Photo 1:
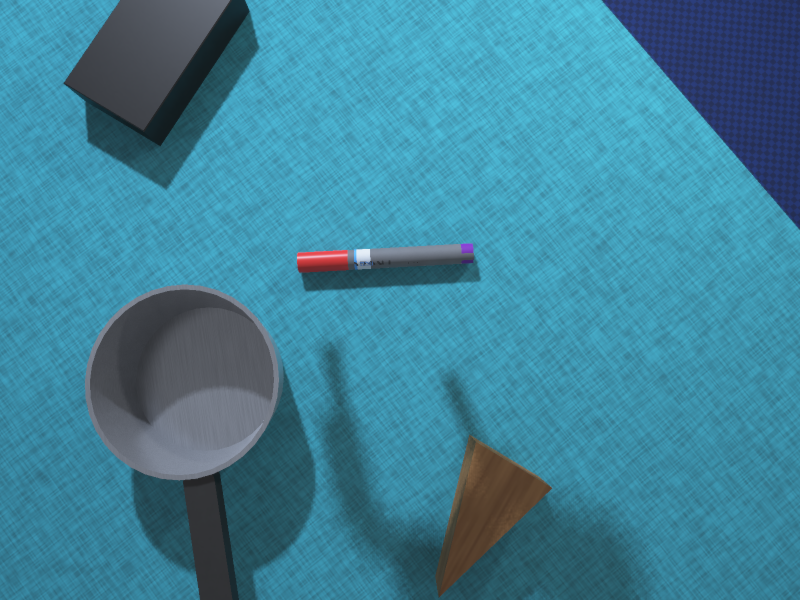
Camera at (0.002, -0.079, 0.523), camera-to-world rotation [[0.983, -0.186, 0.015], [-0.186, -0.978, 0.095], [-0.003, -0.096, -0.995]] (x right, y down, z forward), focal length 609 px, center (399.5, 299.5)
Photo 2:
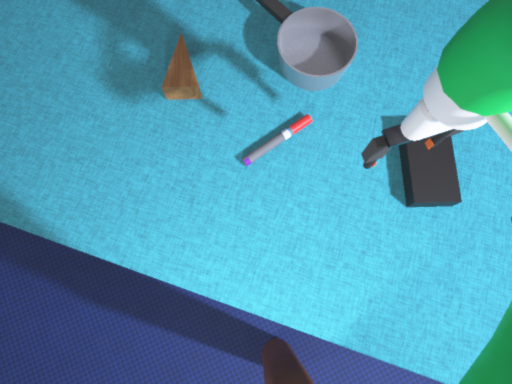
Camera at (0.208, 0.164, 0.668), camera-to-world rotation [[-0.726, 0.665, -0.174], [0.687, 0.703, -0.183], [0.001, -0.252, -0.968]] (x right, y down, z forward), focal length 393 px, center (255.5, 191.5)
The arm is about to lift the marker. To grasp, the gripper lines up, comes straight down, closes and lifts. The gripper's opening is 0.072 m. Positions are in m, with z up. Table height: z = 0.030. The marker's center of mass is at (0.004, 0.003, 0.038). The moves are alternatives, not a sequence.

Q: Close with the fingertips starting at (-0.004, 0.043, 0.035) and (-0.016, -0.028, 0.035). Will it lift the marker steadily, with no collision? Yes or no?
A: Yes

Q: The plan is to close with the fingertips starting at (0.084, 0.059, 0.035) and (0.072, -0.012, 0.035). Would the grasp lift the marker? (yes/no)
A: no

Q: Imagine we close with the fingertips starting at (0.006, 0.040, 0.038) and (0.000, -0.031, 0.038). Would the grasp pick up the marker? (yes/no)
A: yes

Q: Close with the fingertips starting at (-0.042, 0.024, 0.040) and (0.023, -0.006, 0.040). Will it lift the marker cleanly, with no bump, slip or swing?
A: No.

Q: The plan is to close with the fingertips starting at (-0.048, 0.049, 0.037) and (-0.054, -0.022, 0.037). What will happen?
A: It's held firmly, and lifts cleanly.

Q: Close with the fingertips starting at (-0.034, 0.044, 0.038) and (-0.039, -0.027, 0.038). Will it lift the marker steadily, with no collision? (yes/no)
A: yes
